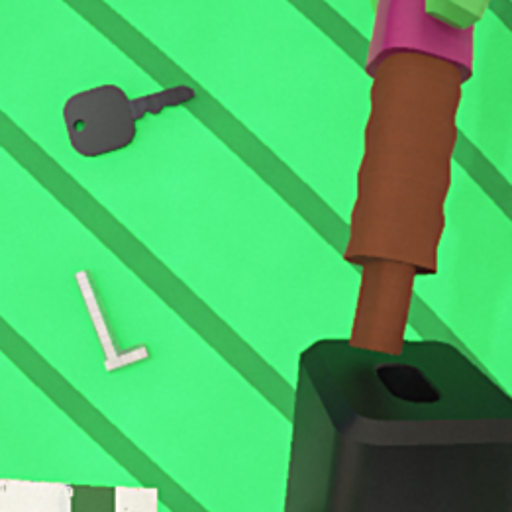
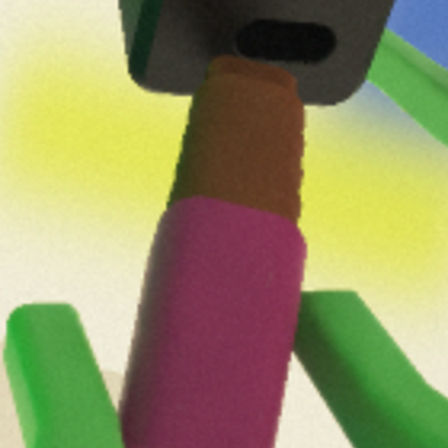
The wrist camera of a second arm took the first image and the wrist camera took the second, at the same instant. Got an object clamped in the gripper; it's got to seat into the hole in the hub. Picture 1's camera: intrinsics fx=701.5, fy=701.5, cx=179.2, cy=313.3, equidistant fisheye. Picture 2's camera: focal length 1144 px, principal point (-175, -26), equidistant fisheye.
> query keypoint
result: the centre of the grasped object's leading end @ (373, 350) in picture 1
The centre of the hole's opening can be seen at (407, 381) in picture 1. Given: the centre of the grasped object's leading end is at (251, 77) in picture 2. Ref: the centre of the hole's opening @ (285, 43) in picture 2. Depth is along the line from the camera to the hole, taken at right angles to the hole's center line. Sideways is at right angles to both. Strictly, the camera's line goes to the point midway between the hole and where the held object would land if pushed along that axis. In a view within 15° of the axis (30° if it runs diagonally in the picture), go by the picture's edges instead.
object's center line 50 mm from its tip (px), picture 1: (423, 20)
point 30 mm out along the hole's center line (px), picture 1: (431, 158)
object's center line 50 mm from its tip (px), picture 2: (216, 316)
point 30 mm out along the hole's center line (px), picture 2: (334, 207)
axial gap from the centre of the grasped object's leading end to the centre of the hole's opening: 3 mm
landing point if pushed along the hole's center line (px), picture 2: (247, 63)
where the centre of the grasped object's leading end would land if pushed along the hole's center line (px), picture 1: (371, 369)
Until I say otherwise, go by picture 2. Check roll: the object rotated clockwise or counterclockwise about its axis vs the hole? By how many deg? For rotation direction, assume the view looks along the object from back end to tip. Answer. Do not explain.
0.0°
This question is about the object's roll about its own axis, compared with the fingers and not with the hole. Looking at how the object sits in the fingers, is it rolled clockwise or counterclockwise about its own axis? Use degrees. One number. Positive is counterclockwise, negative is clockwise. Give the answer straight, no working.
-3.0
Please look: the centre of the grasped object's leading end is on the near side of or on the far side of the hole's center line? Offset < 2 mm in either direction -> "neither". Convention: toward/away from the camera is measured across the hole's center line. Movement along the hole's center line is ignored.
neither
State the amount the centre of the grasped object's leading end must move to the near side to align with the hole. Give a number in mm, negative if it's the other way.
1
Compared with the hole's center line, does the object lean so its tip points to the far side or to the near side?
far side
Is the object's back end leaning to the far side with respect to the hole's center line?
no
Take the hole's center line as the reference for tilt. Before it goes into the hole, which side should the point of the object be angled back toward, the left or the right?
It should be angled back toward the left.
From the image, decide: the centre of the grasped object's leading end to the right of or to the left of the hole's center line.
left
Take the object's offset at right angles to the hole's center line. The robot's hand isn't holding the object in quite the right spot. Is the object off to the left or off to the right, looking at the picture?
It's off to the left.
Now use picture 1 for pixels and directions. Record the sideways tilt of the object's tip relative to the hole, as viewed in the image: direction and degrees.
Left, 3.9°
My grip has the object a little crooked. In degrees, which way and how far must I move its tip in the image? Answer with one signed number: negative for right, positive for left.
-3.9°
